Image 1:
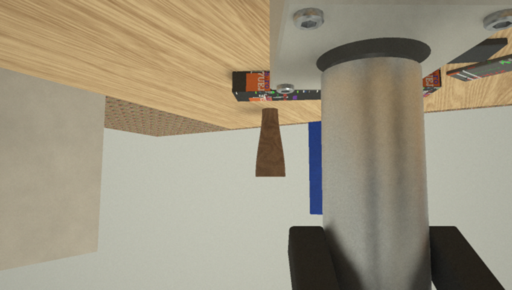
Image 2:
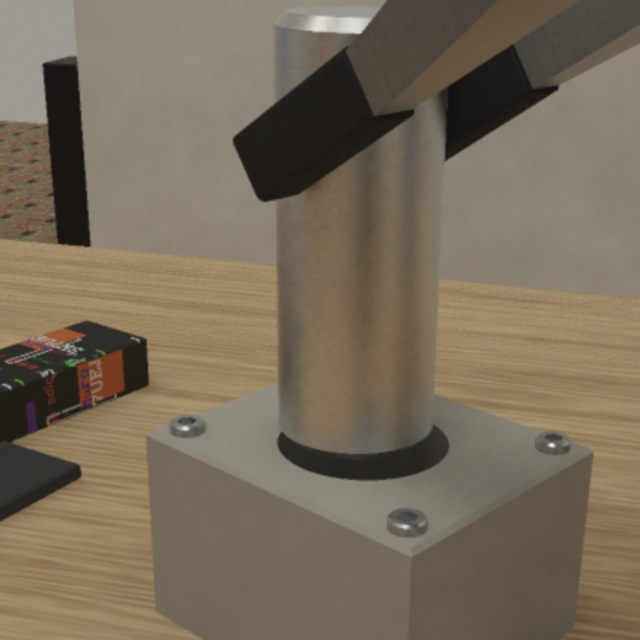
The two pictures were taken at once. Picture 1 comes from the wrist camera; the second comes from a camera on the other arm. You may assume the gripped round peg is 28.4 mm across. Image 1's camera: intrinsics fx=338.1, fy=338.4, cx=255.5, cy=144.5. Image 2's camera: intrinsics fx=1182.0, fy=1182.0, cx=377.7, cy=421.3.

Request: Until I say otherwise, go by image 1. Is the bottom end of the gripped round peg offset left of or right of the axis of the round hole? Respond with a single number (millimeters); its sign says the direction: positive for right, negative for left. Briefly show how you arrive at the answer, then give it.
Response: Leading end at (368,67), round hole at (370,60)
Gap along the axis ≈ 1.5 mm
Pushed straight in, it lands at (368,62)
Its miss has a component of 2.0 px left
Scale that way ≈ 3.57 px/mm
Offset = 2.0 / 3.57 = 0.6 mm
=> -0.6
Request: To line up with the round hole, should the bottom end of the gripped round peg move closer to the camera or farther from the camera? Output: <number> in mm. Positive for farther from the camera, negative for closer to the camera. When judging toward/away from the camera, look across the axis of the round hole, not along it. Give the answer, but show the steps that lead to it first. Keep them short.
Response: Image 1: leading end at (368,67), round hole at (370,60)
Image 2: leading end at (355,431), round hole at (363,441)
Let g be the gap along the axis, d the offset away from image 1's camera, and s the offset to the right in image 1
s ≈ -0.6 mm
In image 1 it looks 2.0 mm out along the axis: 0.94 g + 0.33 d = 2.0
In image 2 it looks -1.5 mm across the axis (right is positive): -0.93 d - 0.37 s = -1.5
Solving: g = 1.5 mm, d = 1.9 mm
=> -1.9
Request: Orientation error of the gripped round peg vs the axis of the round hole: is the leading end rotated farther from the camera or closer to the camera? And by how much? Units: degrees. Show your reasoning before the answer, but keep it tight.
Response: Leading end at (368,67)
50 mm back along its center line: (373,238)
If it were straight, that would be at (375,239)
The difference has a component of 0.3 px farther from the camera
At about 0.54 px/mm, that's 0.3 / 0.54 = 0.6 mm
Its tail end leans asin(0.6 / 50) = 1° that way, so its leading end points closer to the camera
=> closer, 1°
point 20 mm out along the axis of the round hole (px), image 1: (373,127)
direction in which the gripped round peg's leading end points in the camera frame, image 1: [0.01, -0.99, 0.10]
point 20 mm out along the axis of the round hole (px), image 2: (365,339)
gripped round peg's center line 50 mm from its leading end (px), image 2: (360,158)
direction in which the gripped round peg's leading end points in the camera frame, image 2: [-0.02, 0.92, 0.39]
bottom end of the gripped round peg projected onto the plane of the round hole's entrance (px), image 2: (355,438)
